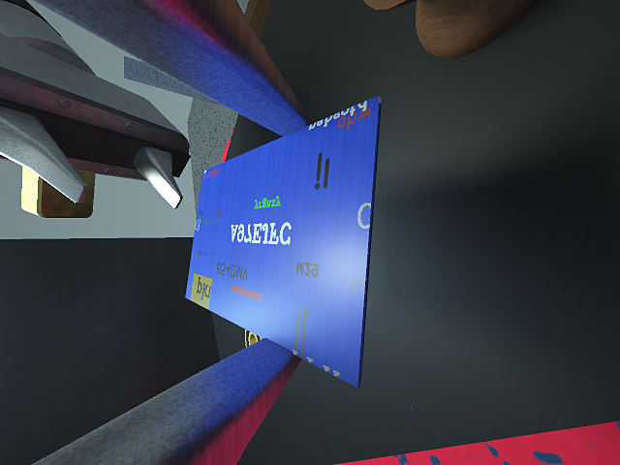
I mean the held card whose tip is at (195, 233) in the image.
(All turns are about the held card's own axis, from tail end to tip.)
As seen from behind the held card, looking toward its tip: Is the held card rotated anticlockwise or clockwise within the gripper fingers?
clockwise
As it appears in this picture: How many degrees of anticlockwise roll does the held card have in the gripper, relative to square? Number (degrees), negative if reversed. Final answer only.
-8
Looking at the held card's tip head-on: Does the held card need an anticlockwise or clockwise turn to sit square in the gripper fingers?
clockwise
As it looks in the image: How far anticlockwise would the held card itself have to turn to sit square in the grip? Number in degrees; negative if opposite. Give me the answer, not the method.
8
